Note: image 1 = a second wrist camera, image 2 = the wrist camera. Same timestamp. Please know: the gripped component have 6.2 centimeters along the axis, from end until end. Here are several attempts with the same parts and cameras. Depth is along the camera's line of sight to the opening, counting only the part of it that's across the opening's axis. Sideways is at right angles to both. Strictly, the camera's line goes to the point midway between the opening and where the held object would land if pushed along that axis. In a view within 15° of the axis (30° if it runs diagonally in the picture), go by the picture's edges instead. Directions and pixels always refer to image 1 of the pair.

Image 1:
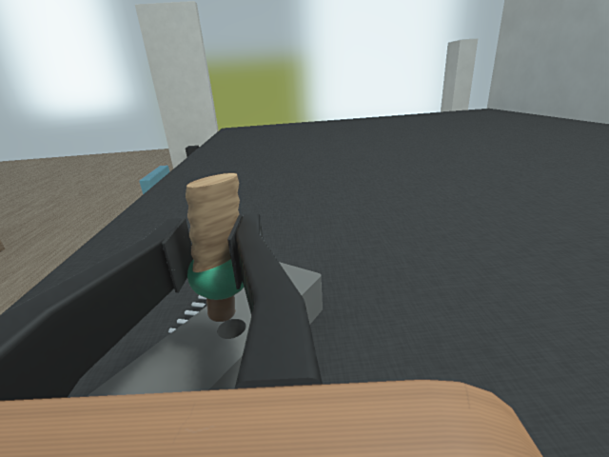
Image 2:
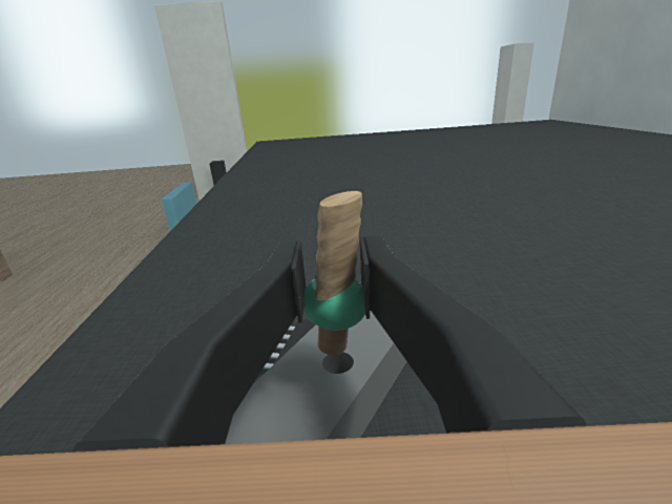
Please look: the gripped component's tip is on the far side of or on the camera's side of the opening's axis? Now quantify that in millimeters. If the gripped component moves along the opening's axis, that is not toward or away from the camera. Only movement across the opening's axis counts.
camera's side, 4 mm
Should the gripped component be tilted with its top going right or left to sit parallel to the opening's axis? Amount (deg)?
left, 6.6°
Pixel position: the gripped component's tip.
(221, 313)
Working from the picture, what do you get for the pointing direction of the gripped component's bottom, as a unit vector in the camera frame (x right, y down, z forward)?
[-0.06, 0.91, 0.42]
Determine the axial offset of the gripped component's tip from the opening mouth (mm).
13 mm

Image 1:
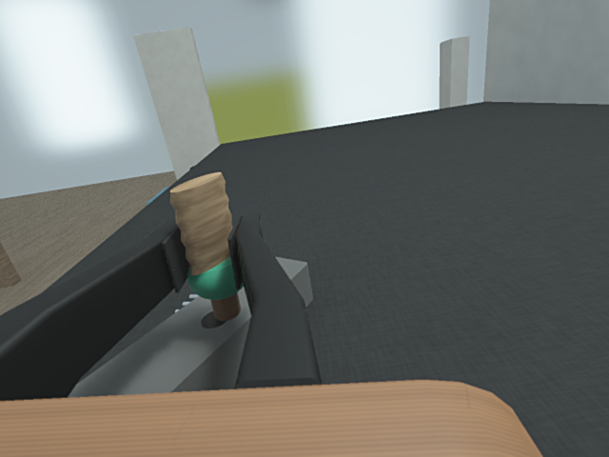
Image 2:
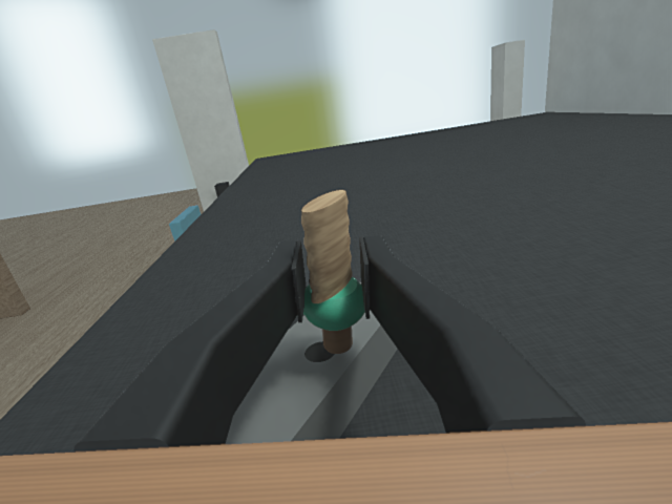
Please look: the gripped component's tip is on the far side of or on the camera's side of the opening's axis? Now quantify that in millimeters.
camera's side, 7 mm
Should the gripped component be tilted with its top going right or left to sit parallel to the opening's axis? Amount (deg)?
left, 2.1°
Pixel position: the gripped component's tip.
(227, 312)
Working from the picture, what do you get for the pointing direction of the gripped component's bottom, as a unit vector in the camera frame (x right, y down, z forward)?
[0.07, 0.89, 0.45]
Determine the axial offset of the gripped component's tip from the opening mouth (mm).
6 mm

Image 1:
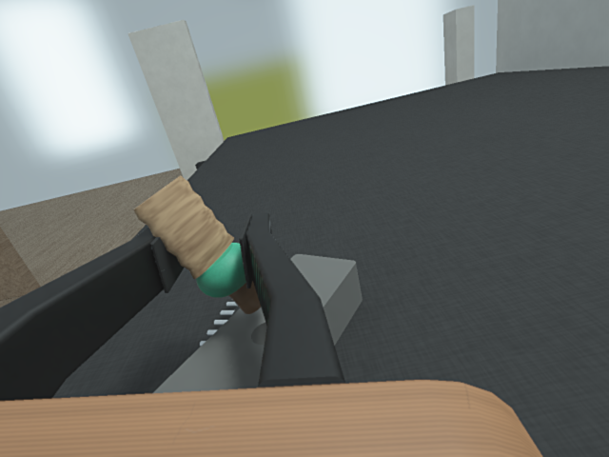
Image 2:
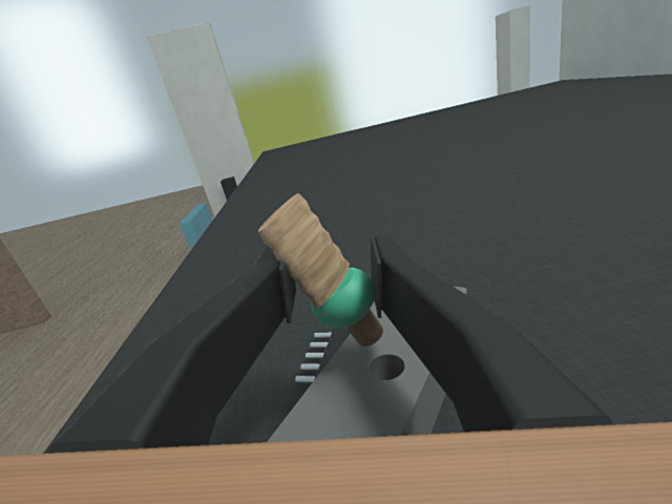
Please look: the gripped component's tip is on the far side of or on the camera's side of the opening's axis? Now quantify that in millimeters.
far side, 10 mm
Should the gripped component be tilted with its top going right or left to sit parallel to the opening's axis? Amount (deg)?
right, 18.9°
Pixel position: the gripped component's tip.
(255, 304)
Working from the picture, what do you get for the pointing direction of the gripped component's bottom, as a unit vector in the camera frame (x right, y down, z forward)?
[0.54, 0.77, 0.36]
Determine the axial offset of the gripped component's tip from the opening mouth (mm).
8 mm

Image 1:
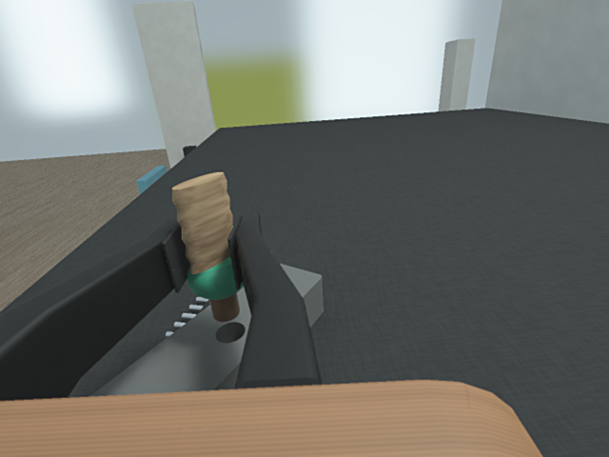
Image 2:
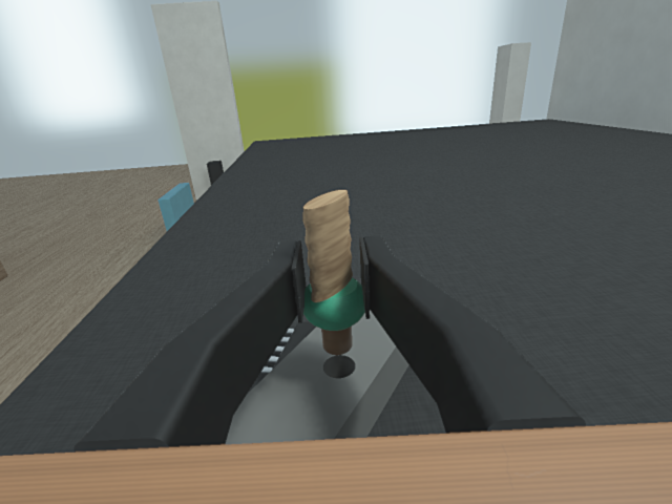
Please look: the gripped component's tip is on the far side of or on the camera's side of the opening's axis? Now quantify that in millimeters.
0 mm
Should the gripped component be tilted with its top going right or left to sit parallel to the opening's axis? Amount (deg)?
0.0°
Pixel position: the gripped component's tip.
(226, 313)
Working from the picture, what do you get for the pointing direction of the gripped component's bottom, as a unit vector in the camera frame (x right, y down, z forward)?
[0.06, 0.91, 0.42]
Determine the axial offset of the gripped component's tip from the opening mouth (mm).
11 mm
